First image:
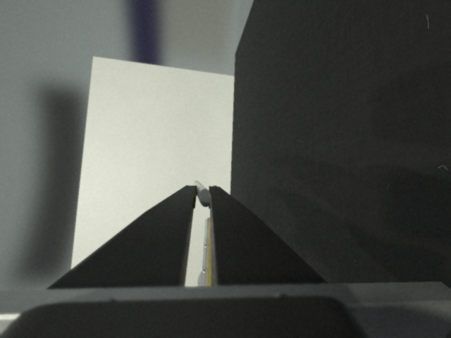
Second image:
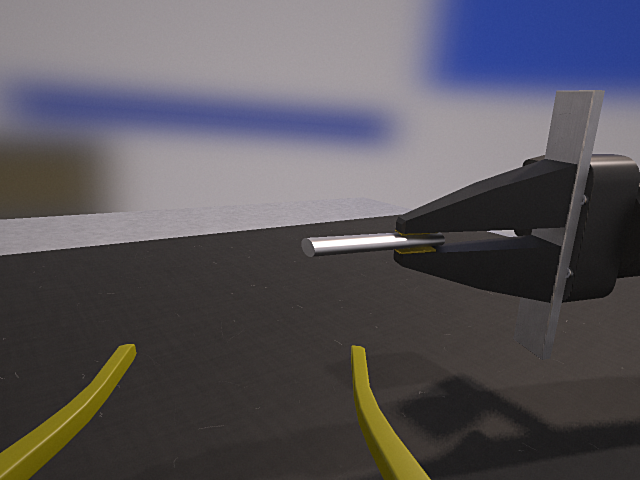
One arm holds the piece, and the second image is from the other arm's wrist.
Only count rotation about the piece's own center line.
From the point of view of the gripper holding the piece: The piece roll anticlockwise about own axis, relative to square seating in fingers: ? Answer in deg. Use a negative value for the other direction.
9.5
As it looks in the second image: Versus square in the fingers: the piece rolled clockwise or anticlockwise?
clockwise
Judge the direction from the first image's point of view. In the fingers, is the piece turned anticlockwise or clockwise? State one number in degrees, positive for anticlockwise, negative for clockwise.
9.5
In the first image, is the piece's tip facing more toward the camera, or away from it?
away
